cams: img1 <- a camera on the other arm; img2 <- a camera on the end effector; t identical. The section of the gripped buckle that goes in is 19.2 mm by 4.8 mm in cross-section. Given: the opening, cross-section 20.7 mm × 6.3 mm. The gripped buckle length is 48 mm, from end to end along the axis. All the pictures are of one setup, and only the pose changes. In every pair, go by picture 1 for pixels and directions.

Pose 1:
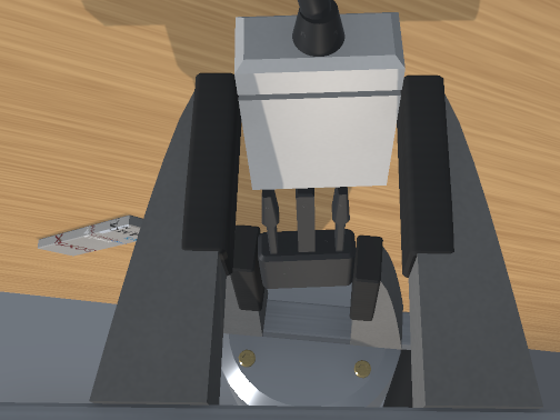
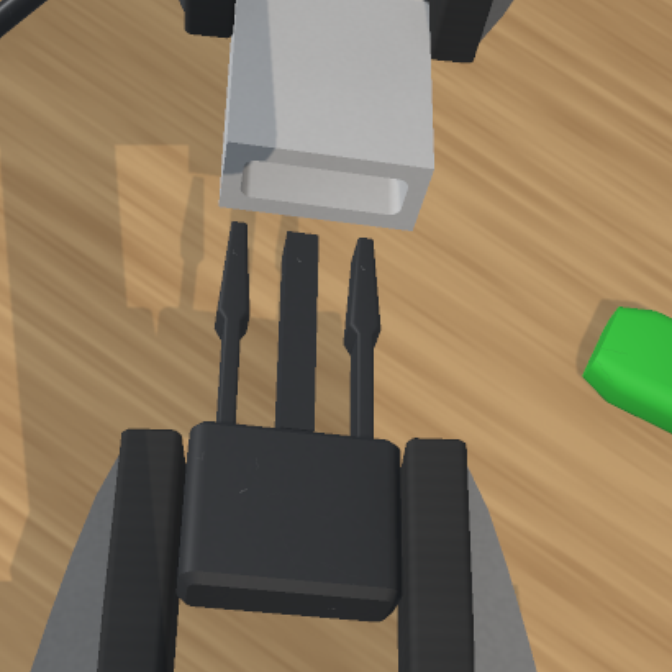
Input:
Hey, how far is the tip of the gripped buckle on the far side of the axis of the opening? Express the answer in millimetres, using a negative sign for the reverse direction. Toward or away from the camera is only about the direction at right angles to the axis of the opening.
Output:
0
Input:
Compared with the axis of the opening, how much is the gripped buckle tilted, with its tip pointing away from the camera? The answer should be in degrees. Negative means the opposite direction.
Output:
0
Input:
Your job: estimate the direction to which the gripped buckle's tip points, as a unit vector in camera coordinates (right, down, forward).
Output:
[0.00, -0.50, -0.86]
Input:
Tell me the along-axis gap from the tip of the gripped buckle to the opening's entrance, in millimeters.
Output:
9

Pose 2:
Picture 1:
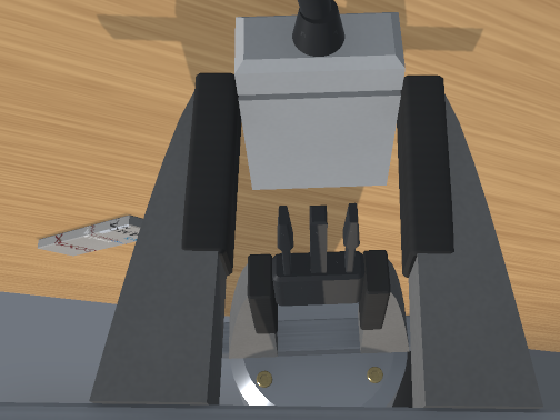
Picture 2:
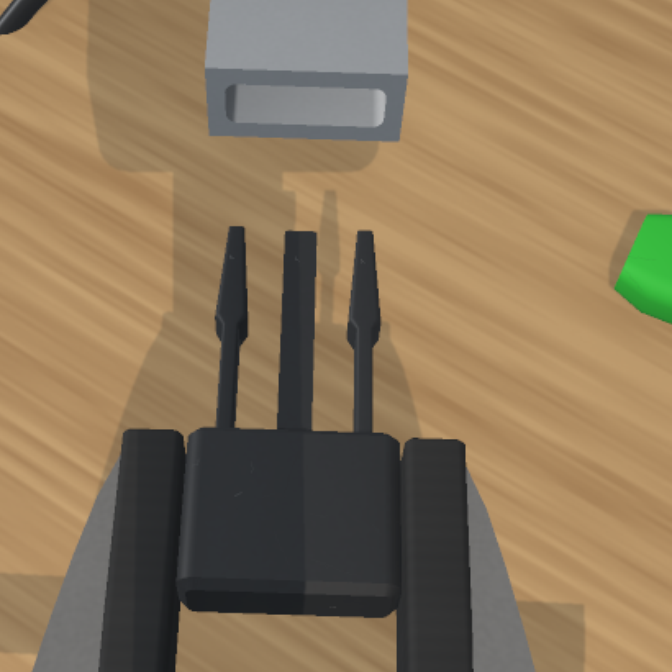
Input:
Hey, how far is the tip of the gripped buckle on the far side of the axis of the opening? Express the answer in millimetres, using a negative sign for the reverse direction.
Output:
0
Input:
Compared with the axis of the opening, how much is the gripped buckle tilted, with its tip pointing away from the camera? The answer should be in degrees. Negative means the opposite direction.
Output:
0
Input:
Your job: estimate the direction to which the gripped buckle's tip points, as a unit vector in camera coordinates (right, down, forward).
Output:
[0.00, -0.50, -0.86]
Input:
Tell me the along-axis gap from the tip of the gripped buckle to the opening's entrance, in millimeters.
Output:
22

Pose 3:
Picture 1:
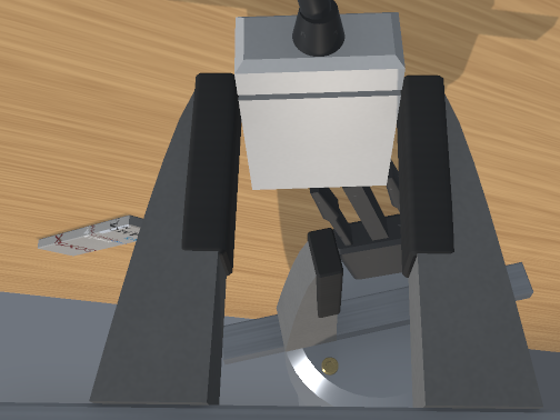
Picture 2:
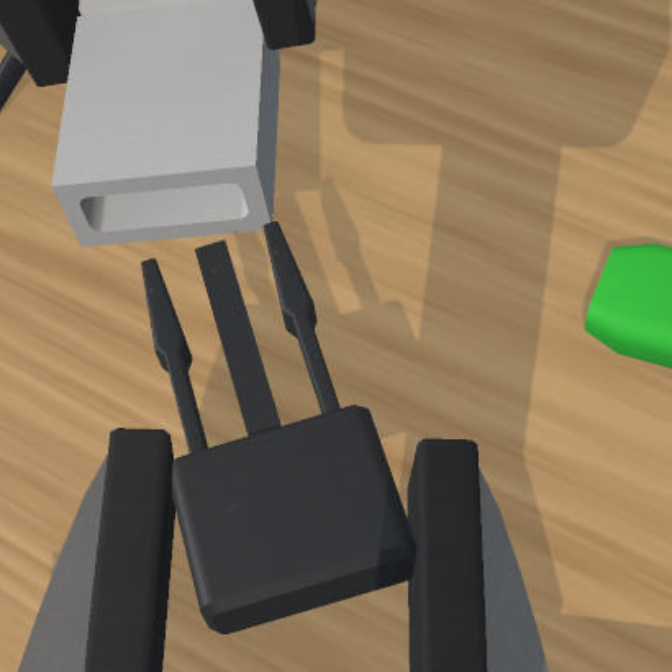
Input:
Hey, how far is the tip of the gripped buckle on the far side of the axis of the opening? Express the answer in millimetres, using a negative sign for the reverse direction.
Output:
+1
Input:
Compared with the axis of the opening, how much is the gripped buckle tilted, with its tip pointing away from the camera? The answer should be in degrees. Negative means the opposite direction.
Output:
-2
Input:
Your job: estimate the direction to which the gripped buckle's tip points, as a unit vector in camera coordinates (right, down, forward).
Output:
[-0.28, -0.46, -0.84]
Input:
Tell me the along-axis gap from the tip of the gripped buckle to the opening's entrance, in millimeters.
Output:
7

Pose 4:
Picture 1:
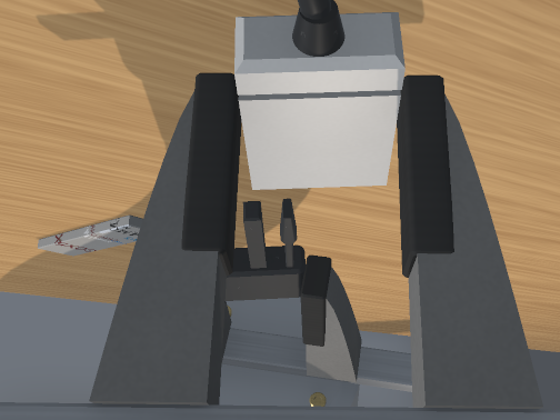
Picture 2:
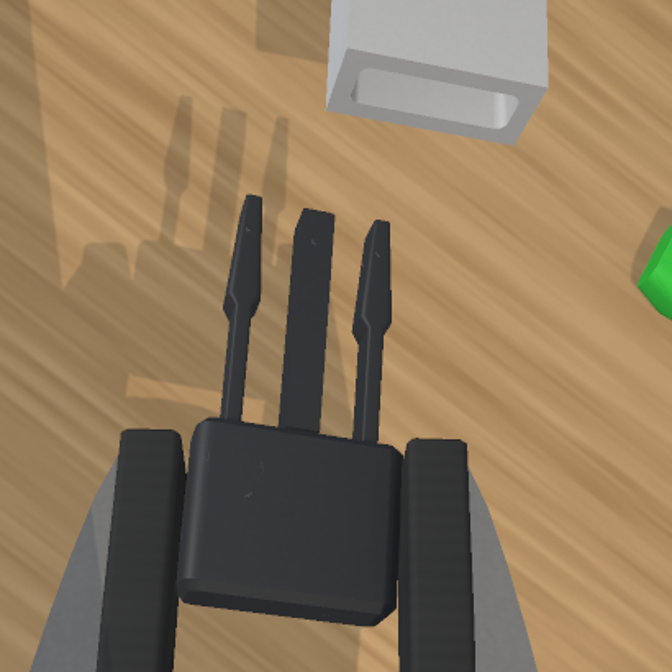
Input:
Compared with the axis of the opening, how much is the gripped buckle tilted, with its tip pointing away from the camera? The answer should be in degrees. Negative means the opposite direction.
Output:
-1
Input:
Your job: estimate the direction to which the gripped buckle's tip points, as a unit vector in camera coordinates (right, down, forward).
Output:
[0.01, -0.49, -0.87]
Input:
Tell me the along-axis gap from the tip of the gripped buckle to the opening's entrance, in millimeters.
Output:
20

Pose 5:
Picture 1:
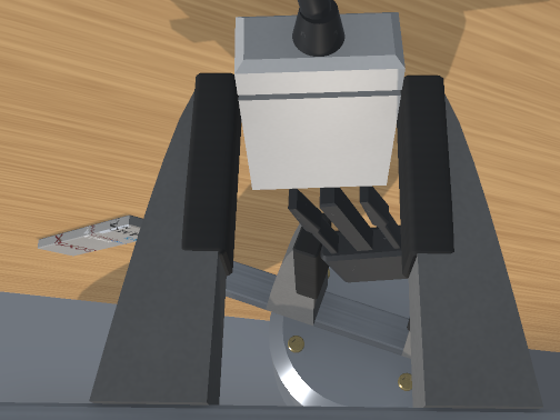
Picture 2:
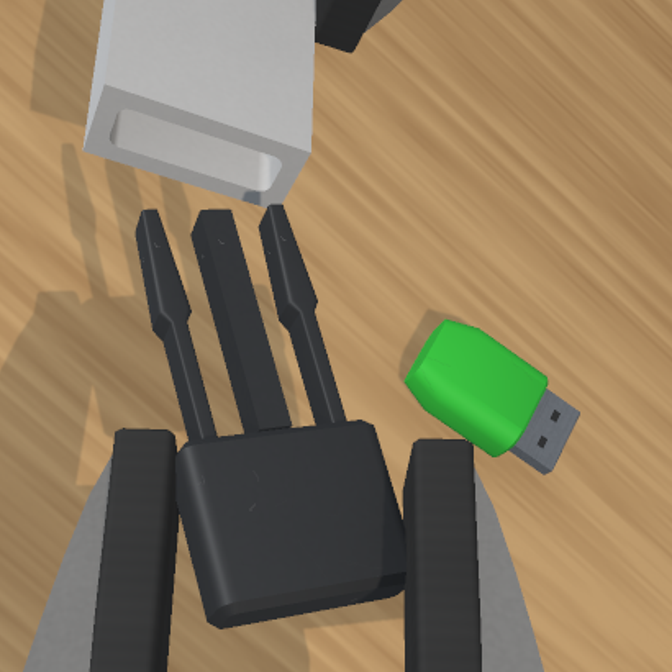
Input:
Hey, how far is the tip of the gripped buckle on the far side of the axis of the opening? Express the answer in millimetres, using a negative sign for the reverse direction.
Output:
-1
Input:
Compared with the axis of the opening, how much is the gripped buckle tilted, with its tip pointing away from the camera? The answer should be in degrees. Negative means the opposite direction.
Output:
-4
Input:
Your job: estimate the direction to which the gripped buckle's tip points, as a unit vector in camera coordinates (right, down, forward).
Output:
[-0.33, -0.42, -0.85]
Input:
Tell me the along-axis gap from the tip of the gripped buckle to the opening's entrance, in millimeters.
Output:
11

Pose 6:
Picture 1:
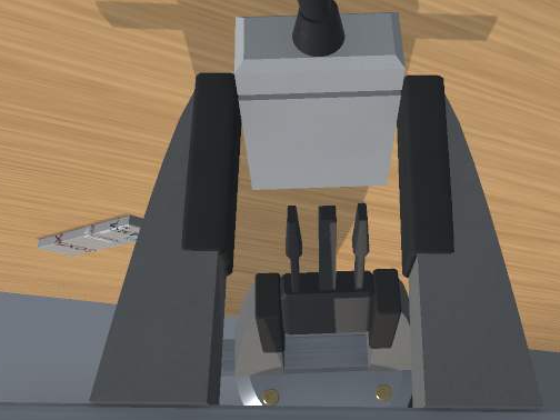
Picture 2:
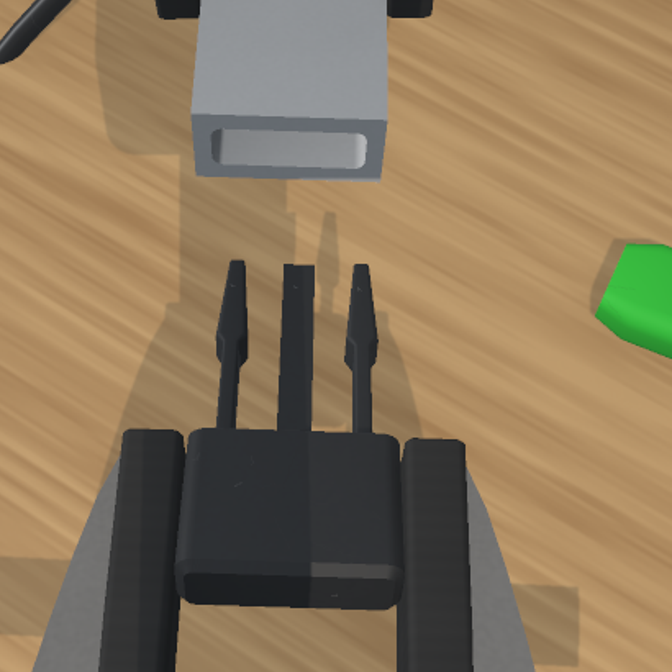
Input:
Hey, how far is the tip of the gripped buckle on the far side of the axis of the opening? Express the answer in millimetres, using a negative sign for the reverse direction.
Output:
0
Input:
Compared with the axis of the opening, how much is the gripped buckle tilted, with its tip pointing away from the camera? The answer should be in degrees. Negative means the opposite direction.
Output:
+10
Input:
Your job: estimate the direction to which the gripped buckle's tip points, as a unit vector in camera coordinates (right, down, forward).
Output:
[-0.01, -0.65, -0.76]
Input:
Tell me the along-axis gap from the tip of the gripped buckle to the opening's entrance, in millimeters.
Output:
21
